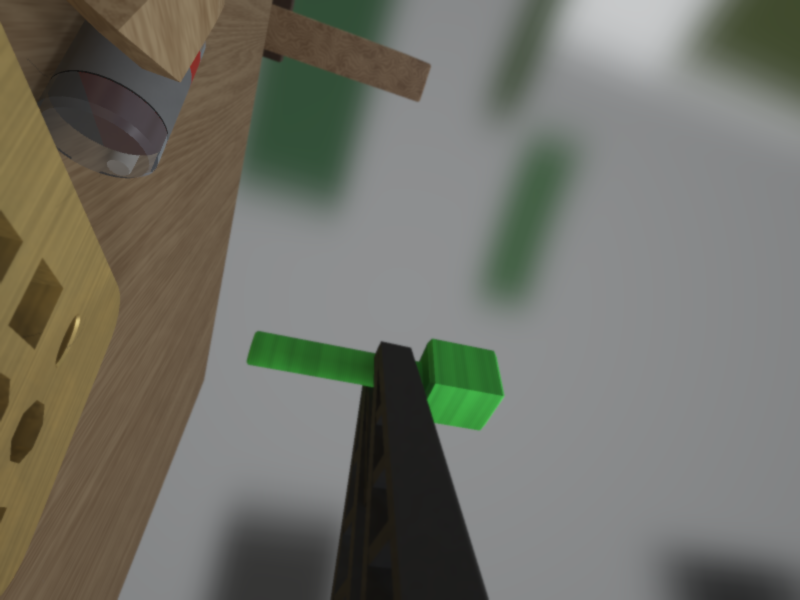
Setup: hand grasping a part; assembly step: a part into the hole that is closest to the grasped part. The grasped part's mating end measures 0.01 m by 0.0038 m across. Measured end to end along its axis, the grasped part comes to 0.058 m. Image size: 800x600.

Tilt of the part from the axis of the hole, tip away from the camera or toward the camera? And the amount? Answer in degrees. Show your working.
If it were straight, the part would be seen about 88° from end-on
It's seen about 85° from end-on
Its back end leans 88 - 85 = 3° toward the camera, so its tip points away from the camera
Answer: away, 3°

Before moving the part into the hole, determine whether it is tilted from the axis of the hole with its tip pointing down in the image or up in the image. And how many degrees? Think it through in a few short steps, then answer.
Tip at (250, 346)
50 mm back along its center line: (459, 385)
If it were straight, that would be at (454, 387)
The difference has a component of 3.2 px up in the image
At about 4.1 px/mm, that's 3.2 / 4.1 = 0.8 mm
Its back end leans asin(0.8 / 50) = 1° that way, so its tip points down in the image
Answer: down, 1°

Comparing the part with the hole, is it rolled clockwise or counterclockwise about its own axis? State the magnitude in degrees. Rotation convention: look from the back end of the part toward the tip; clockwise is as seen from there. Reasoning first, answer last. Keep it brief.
Across its tip, its midline runs from (246, 361) to (255, 333)
Matched to the hole, that would run from (246, 365) to (255, 329)
So it's rolled about 23° clockwise
Answer: clockwise, 23°

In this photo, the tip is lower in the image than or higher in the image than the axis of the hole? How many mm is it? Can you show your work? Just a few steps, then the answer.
Tip at (250, 346), hole at (68, 340)
Gap along the axis ≈ 34.9 mm
Pushed straight in, it lands at (80, 312)
Its miss has a component of 29.7 px up in the image
Scale that way ≈ 4.98 px/mm
Offset = 29.7 / 4.98 = 6.0 mm
Answer: higher, 6.0 mm
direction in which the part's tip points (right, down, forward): [-0.96, -0.20, -0.18]
